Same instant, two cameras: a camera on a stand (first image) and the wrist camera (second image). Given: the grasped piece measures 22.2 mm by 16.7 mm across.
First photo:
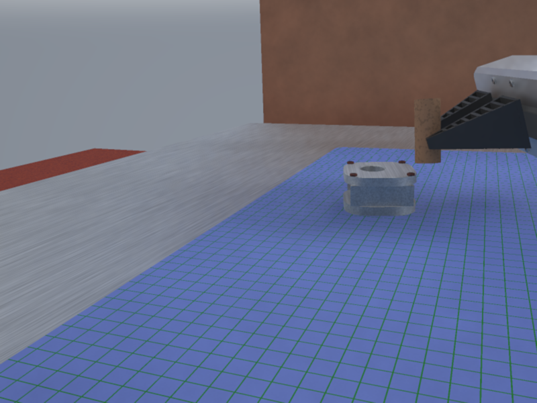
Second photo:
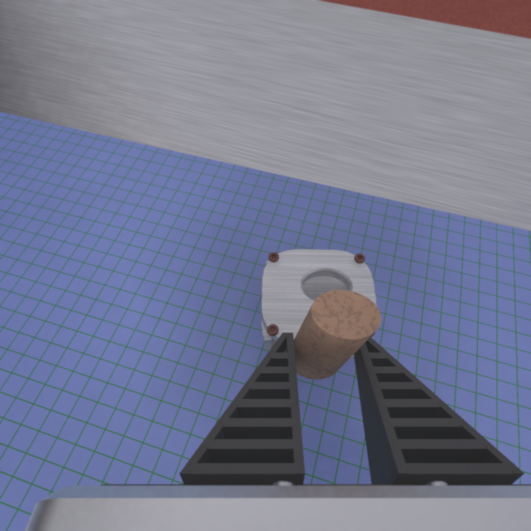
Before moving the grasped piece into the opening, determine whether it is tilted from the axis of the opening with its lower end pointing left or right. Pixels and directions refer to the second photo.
Left

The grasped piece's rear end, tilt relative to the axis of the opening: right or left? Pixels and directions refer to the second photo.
Right

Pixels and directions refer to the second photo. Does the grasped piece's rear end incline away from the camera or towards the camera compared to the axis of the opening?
Away

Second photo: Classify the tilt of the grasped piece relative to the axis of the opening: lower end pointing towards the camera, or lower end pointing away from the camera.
Towards

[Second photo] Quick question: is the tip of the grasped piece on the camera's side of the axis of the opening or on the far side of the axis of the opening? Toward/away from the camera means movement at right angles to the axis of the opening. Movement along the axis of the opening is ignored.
Camera's side

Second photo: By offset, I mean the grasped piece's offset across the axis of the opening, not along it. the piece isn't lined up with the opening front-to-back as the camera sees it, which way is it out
forward, toward the camera

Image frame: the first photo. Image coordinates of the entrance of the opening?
[372, 168]

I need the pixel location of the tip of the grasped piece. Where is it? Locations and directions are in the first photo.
[427, 162]

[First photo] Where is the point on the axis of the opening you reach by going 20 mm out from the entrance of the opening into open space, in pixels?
[372, 139]

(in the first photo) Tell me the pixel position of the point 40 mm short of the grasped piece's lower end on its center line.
[427, 102]

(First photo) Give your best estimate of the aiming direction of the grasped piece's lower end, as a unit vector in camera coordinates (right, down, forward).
[0.05, 0.99, 0.12]

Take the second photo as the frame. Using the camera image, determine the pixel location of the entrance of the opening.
[326, 285]

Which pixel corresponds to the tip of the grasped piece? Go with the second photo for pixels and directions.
[313, 358]

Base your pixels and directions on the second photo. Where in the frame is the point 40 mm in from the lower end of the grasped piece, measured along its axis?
[344, 316]

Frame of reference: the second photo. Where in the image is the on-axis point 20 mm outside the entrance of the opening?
[332, 262]

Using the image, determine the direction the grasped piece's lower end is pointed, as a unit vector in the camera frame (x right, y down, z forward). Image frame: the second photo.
[-0.14, 0.53, 0.84]

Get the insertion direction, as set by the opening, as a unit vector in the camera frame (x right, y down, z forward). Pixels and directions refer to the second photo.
[0.00, 0.51, 0.86]

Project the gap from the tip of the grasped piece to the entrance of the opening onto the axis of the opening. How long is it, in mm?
5 mm

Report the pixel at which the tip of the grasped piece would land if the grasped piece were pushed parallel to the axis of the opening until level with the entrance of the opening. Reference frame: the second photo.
[312, 362]

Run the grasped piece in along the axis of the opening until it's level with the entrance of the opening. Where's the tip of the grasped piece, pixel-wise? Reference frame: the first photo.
[427, 169]

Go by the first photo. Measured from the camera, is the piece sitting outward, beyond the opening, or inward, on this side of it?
Inward

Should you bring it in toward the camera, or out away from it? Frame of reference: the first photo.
Out away from it
